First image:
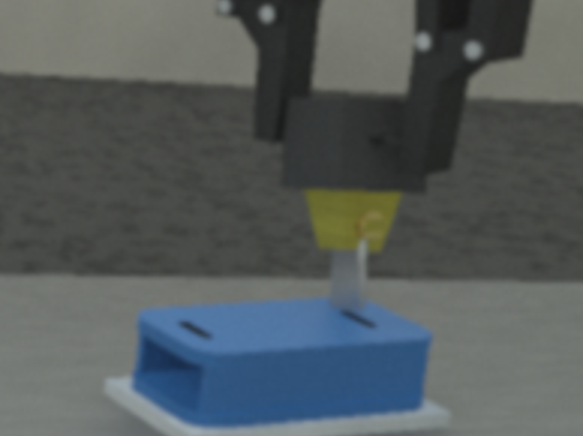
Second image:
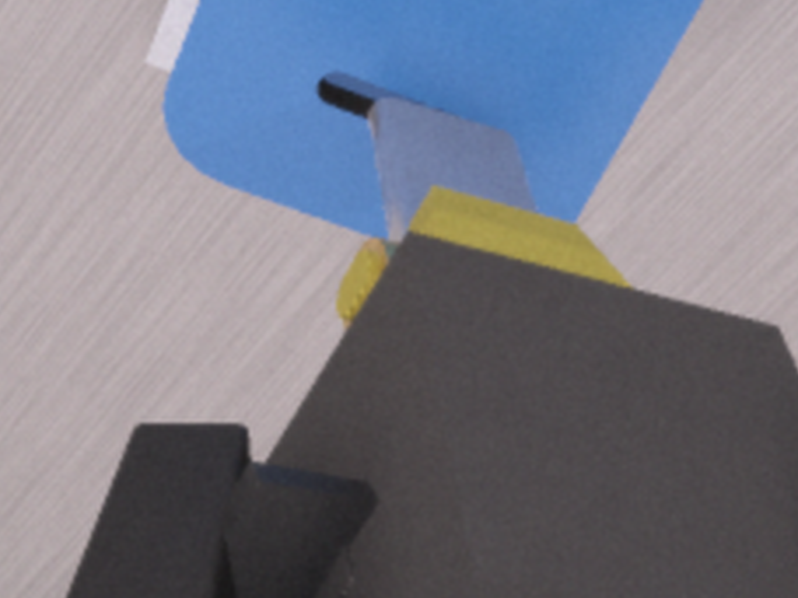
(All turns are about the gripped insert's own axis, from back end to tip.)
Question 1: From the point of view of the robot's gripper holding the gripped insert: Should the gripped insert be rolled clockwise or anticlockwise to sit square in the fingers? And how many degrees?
anticlockwise, 27 degrees
